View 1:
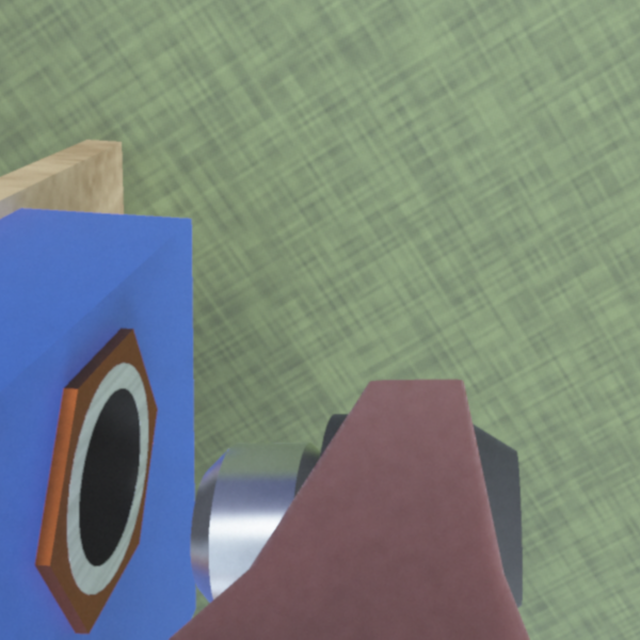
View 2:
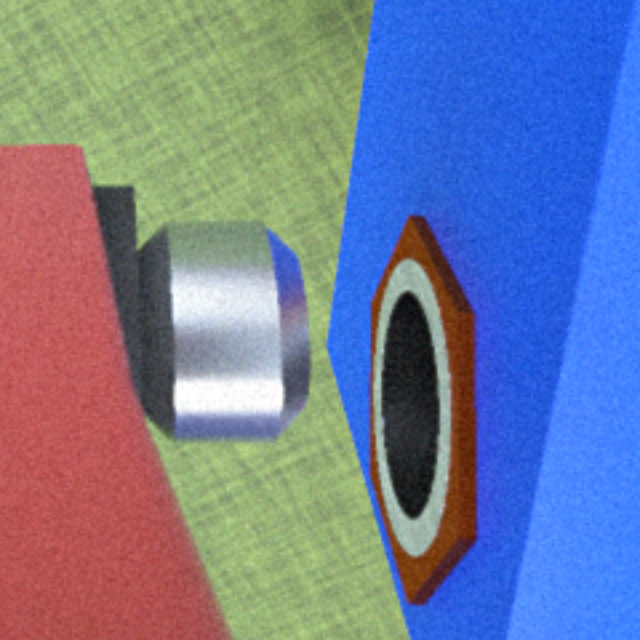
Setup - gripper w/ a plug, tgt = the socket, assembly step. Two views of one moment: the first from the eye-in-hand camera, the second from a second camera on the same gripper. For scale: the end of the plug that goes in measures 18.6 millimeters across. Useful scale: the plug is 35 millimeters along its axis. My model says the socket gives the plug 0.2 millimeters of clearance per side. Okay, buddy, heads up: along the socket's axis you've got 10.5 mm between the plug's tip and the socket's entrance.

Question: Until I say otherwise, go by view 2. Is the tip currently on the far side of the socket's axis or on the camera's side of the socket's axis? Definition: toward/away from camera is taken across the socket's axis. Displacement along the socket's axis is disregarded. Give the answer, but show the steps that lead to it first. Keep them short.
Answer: View 2: tip at (297, 328), socket at (408, 401)
View 1: tip at (208, 529), socket at (112, 475)
Let g be the gap along the axis, d the offset away from view 2's camera, and s the offset downward in view 2
s ≈ -5.3 mm
In view 2 it looks 9.2 mm out along the axis: 0.97 g + 0.26 d + 0.01 s = 9.2
In view 1 it looks 5.2 mm across the axis (down is positive): -0.9 d - 0.43 s = 5.2
Solving: g = 10.4 mm, d = -3.2 mm
So: Camera's side

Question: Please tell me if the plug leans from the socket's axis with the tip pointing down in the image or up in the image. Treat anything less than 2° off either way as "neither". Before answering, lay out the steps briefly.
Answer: Tip at (297, 328)
10 mm back along its center line: (182, 329)
If it were straight, that would be at (182, 318)
The difference has a component of 10.5 px down in the image
At about 11.93 px/mm, that's 10.5 / 11.93 = 0.9 mm
Its tail end leans asin(0.9 / 10) = 5° that way, so its tip points up in the image
So: Up

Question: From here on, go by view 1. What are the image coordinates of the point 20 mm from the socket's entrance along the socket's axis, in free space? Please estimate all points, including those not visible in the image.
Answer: (294, 485)

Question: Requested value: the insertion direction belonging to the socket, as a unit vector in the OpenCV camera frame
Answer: [-1.00, -0.06, -0.01]

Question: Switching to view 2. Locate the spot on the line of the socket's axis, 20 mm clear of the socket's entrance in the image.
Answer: (181, 381)

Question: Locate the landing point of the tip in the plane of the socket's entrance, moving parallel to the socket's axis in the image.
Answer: (417, 338)

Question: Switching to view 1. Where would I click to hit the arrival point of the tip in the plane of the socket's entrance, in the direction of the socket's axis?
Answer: (114, 523)

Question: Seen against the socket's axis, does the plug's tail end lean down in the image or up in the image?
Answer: Up

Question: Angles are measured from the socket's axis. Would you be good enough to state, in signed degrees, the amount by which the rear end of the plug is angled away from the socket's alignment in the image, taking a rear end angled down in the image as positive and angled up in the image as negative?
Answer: -4°
